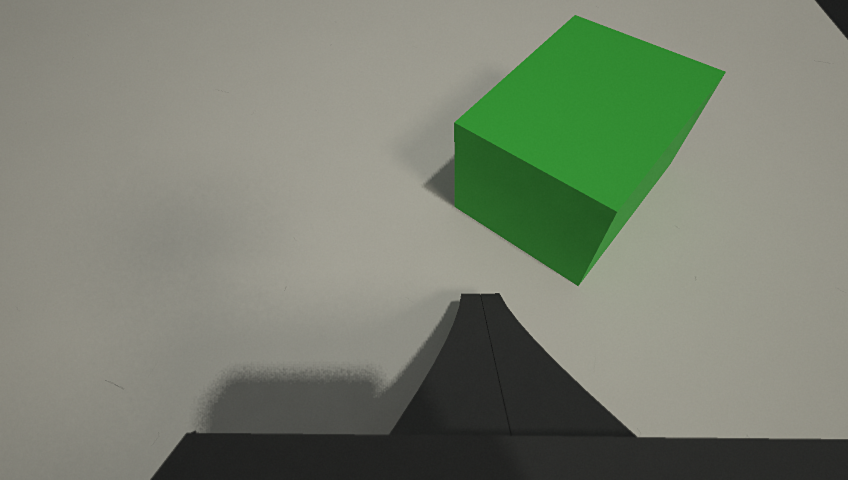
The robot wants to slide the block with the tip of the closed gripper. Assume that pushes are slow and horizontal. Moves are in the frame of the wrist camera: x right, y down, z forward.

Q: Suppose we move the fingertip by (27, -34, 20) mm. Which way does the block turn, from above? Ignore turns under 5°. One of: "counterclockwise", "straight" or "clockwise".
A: straight
